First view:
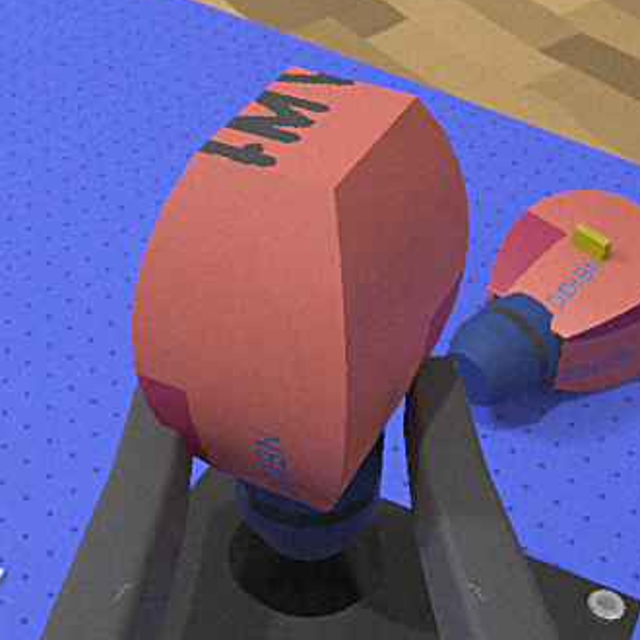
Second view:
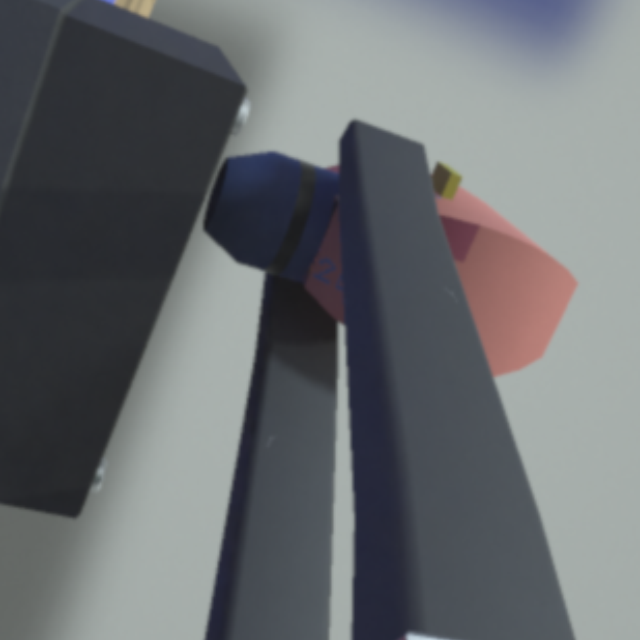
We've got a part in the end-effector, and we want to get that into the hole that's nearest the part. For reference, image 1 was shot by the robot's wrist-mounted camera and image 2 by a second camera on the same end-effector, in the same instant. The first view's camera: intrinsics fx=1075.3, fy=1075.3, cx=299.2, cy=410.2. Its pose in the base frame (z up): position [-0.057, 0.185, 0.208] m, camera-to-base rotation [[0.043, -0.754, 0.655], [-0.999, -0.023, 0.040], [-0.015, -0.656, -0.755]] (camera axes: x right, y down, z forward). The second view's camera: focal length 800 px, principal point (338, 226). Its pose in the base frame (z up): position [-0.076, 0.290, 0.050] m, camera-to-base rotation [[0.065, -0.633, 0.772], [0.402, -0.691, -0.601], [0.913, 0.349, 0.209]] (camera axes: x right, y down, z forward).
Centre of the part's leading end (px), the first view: (307, 524)
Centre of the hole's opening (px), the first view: (306, 555)
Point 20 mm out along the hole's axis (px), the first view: (312, 474)
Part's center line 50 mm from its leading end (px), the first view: (309, 287)
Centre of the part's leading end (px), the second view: (215, 193)
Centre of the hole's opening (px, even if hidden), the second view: (181, 186)
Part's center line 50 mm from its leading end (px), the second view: (438, 266)
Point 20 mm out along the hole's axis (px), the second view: (277, 219)
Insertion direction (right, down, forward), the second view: [-0.89, -0.31, -0.32]
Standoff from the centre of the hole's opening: 6.7 mm
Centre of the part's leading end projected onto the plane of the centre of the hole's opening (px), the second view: (182, 182)
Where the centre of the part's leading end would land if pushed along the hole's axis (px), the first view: (305, 550)
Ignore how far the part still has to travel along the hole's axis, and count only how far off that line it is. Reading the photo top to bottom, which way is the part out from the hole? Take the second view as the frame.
Toward the top
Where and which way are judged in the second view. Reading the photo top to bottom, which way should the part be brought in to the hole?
Toward the bottom
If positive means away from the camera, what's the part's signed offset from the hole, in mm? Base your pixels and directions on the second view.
+0.7 mm
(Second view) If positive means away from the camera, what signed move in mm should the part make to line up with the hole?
-0.7 mm
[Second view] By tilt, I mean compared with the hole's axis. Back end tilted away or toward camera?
toward
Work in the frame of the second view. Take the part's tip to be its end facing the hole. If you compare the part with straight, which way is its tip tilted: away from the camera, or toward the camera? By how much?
Away from the camera, 2.3 degrees
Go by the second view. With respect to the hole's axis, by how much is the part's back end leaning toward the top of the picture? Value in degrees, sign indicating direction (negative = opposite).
1.1
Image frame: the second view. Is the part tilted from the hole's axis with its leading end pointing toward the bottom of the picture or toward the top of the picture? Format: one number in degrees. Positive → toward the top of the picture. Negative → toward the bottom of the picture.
-1.1
